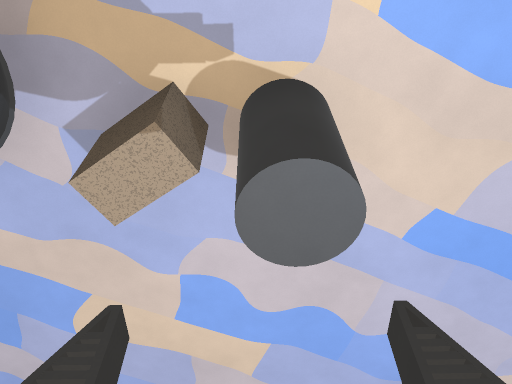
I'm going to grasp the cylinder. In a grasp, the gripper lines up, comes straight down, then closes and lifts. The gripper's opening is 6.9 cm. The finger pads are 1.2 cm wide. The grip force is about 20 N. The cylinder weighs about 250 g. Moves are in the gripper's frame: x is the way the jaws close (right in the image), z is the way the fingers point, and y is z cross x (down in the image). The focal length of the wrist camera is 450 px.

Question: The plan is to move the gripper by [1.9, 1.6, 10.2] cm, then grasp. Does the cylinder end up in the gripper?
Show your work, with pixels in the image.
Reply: Open fingertips: [223, 178] and [369, 175]
Their height above the table: 8.5 cm
Way in: clear.
The fingers overlap it by 1.9 cm from their tips.
Width at the pads: 5.7 cm
Once gripped, the pads press on it about 5° from head-on.
Weight: about 250 g
Center of mass: [291, 161], 0.9 cm horizontally from the middle of where it's gripped
The pads can hold that.
Answer: Yes

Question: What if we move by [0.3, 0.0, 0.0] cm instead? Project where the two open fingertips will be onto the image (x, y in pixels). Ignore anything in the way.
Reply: [136, 321] and [400, 317]

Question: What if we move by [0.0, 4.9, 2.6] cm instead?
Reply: [165, 359] and [352, 357]
